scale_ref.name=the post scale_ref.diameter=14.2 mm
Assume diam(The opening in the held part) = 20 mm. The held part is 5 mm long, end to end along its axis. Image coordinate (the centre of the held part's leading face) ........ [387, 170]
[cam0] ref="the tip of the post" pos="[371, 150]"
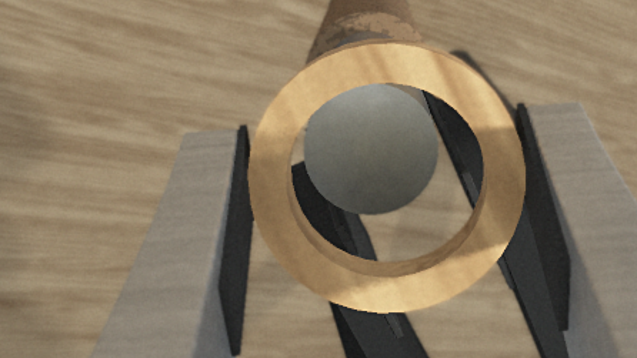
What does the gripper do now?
Tilt the held part's rear end 2° right, pivoting on its leading end. Then push it straight on.
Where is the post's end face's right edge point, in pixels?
[438, 150]
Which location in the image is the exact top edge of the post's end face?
[370, 83]
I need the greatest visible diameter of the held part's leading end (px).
265
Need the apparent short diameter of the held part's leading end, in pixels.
256
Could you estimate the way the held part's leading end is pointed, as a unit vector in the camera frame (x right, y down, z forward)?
[0.03, -0.23, 0.97]
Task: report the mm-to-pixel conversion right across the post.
9.5
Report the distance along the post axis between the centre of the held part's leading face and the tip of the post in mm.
Unclear when looking along the axis: probably 0 to 8 mm. A side view would settle it.
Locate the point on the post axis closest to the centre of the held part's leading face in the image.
[371, 152]
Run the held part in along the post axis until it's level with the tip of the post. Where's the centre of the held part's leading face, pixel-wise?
[386, 167]
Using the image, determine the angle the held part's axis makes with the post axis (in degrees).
2
